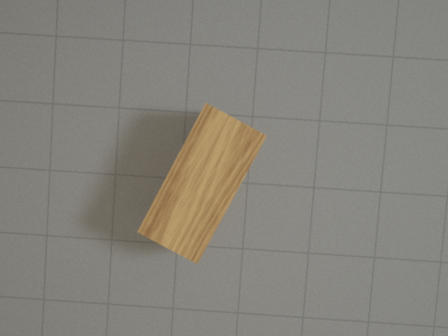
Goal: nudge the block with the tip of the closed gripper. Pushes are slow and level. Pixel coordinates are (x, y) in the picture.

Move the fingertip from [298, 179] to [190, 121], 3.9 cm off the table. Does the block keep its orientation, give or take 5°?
No
